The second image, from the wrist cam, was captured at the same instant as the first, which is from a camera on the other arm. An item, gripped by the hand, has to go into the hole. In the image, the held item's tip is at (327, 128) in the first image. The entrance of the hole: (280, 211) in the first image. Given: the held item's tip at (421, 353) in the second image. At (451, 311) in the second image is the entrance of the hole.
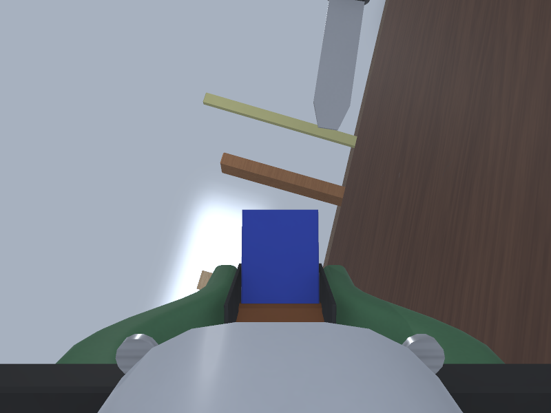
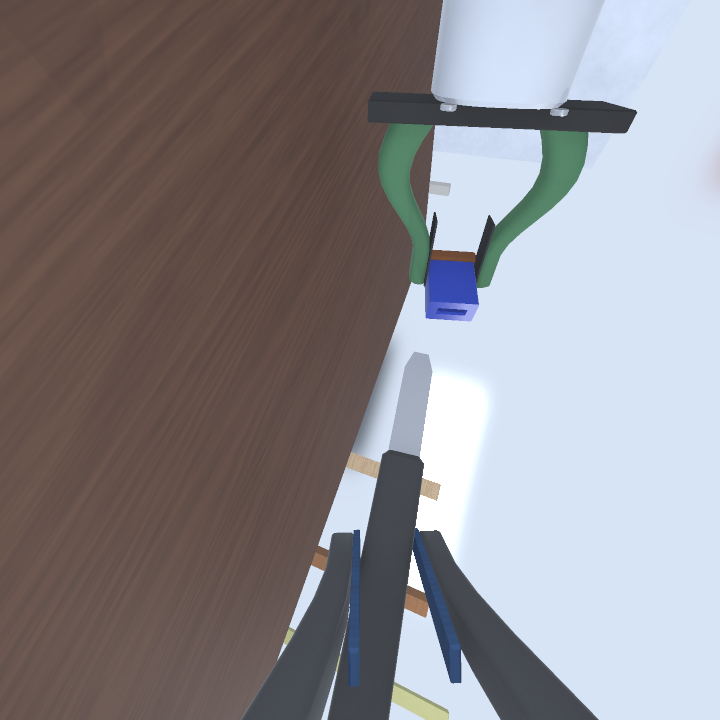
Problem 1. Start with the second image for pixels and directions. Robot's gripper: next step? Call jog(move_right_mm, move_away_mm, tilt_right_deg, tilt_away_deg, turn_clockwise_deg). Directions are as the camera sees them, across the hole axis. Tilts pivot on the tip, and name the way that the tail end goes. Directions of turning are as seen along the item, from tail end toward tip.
jog(13.9, 5.8, 9, 2, 0)
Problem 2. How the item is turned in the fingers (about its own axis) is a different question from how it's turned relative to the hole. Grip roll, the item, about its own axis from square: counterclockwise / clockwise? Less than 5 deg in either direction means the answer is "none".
none
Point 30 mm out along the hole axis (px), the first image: (280, 118)
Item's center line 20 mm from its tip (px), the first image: (336, 68)
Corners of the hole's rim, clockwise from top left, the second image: (438, 309), (465, 311), (463, 314), (437, 312)
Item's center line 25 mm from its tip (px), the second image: (411, 407)
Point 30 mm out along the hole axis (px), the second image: (455, 367)
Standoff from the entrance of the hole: 25.7 mm
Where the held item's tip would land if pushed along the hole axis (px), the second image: (420, 306)
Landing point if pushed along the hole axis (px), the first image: (329, 210)
